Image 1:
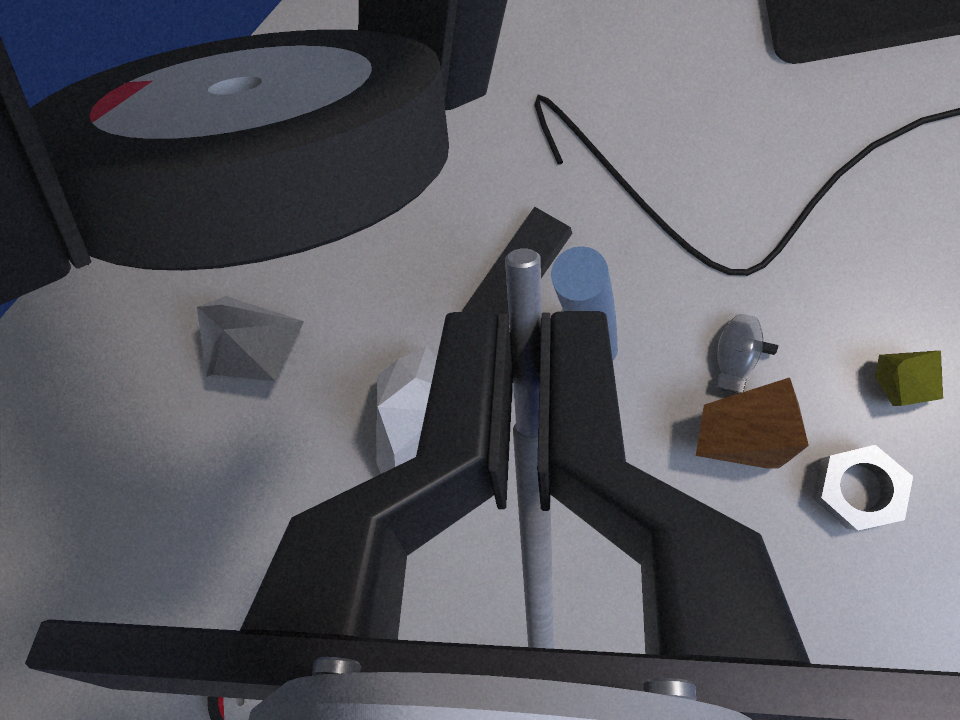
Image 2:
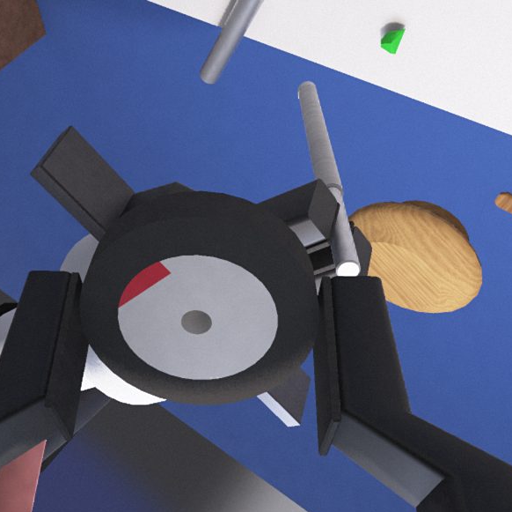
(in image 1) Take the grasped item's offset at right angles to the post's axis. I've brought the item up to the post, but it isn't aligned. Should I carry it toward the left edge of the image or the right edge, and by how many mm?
The right edge, 33.0 mm
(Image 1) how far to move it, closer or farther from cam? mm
farther, 11.6 mm
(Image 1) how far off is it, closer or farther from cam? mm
closer, 11.6 mm
